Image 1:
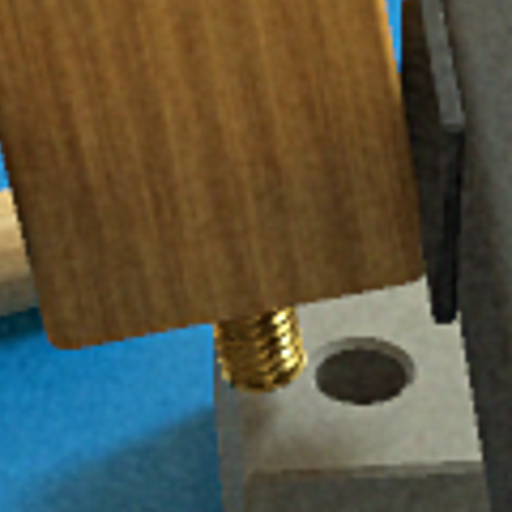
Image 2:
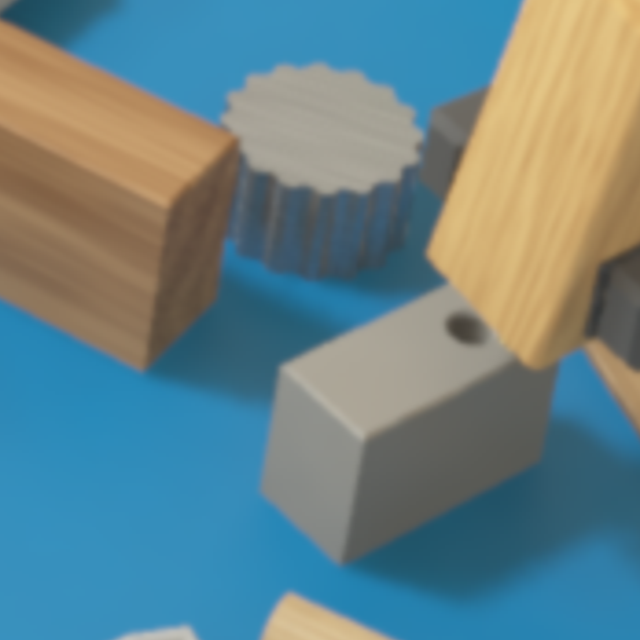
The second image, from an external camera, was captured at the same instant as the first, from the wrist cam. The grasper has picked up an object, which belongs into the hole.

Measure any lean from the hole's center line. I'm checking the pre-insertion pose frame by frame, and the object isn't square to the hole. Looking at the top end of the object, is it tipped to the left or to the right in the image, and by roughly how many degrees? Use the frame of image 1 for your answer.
To the left, about 10°

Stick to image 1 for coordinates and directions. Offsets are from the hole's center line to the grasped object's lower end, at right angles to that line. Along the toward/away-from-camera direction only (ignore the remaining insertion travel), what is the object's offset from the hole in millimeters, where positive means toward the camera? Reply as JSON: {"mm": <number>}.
{"mm": 3}

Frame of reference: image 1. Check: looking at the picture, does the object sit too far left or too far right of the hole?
Too far left

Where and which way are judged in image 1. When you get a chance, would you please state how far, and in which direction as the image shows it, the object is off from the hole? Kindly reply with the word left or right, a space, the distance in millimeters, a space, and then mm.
left 7 mm
